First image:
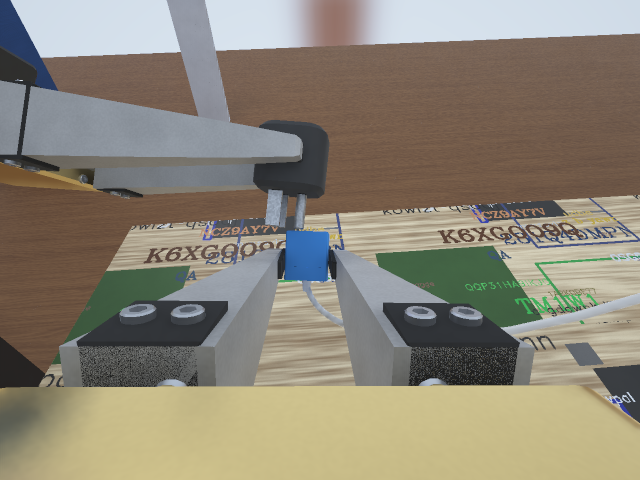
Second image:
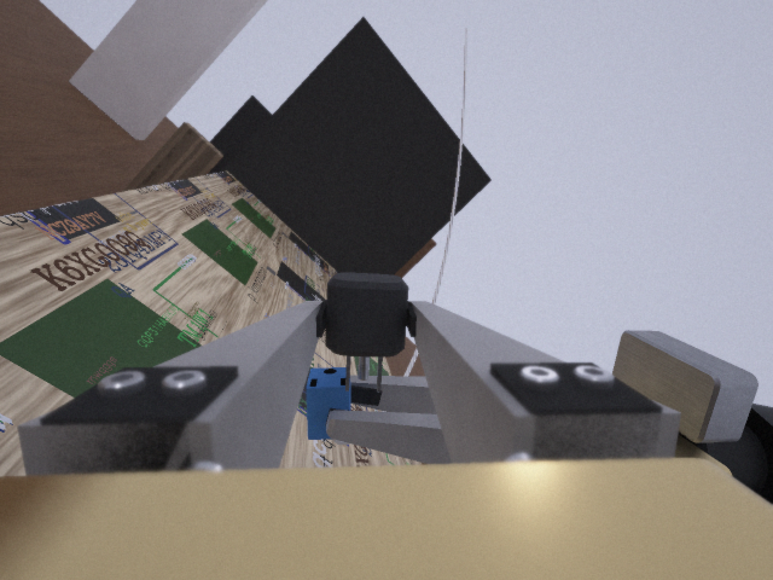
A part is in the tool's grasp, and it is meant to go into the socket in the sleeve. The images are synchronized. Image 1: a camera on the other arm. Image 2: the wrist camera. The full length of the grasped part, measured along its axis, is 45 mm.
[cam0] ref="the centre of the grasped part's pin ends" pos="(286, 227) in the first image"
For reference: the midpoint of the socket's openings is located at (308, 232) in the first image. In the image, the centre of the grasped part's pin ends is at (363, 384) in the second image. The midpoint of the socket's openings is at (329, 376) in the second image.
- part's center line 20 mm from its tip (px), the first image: (290, 185)
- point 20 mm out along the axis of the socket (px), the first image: (310, 194)
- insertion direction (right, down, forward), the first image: [-0.04, 1.00, -0.06]
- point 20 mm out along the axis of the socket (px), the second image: (328, 333)
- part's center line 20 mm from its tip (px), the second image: (365, 338)
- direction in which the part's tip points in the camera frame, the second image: [-0.06, 0.99, 0.16]
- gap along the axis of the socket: 0.7 mm
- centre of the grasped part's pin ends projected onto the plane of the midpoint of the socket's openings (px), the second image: (363, 385)
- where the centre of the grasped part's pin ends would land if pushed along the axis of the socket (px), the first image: (286, 229)

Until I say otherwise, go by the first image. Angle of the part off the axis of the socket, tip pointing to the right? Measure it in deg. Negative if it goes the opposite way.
-3.2

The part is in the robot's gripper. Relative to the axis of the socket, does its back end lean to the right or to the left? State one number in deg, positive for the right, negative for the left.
+3.2

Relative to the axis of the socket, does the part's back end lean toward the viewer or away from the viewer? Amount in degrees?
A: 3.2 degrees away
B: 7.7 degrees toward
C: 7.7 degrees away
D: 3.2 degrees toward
D

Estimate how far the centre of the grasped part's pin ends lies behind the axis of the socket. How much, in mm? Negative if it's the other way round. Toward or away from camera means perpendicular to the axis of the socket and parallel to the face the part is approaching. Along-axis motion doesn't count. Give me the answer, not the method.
-13.3

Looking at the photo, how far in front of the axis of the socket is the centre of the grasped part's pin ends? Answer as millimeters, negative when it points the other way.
+13.3
